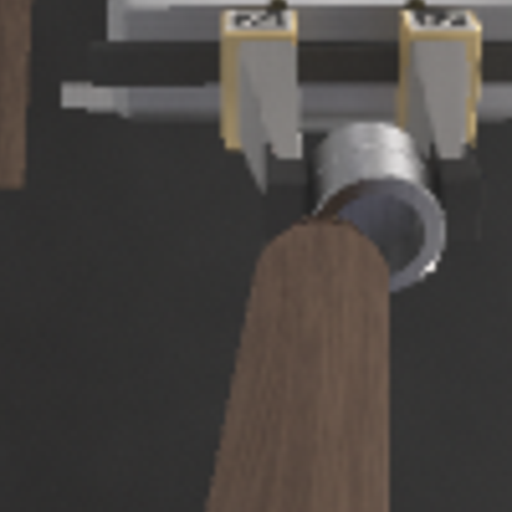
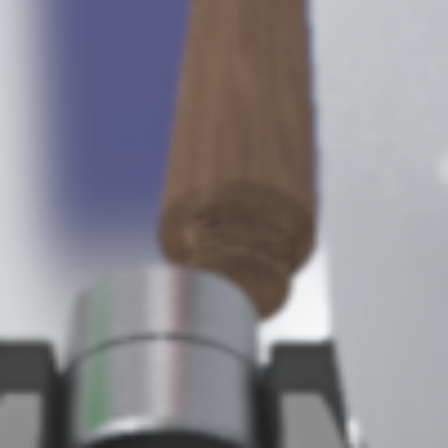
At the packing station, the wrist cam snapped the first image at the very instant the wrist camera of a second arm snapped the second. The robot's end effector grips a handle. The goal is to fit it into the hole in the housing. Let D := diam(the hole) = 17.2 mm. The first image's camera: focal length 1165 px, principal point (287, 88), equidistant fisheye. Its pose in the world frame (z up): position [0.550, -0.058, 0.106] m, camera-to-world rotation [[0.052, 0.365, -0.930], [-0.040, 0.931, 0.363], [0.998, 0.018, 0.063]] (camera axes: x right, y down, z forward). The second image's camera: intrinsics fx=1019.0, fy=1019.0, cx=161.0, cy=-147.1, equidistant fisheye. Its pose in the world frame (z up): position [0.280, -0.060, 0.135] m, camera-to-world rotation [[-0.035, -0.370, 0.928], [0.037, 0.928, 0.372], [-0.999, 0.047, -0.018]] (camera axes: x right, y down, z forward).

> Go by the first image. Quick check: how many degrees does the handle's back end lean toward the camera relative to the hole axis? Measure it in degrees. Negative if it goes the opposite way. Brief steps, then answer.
If it were straight, the handle would be seen about 30° from end-on
It's seen about 29° from end-on
Its back end leans 30 - 29 = 1° toward the camera, so its tip points away from the camera
Answer: +1
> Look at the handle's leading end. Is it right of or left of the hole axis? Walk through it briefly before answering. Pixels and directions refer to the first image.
Tip at (325, 252), hole at (377, 236)
Gap along the axis ≈ 6.2 mm
Pushed straight in, it lands at (323, 235)
Its miss has a component of 53.0 px left
Scale that way ≈ 5.6 px/mm
Offset = 53.0 / 5.6 = 9.5 mm
Answer: left
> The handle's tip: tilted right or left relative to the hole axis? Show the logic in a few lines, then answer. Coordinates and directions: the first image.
Tip at (325, 252)
50 mm back along its center line: (306, 429)
If it were straight, that would be at (342, 430)
The difference has a component of 34.8 px left
At about 7.33 px/mm, that's 34.8 / 7.33 = 4.7 mm
Its back end leans asin(4.7 / 50) = 5° that way, so its tip points right
Answer: right
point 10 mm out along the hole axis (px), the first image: (382, 264)
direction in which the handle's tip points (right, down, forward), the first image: [0.08, -0.36, 0.93]
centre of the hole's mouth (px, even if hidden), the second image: (161, 330)
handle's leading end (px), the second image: (234, 293)
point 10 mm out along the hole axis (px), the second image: (161, 276)
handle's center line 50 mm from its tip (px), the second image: (245, 81)
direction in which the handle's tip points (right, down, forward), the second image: [-0.10, 0.37, -0.92]
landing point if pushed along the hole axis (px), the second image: (237, 327)
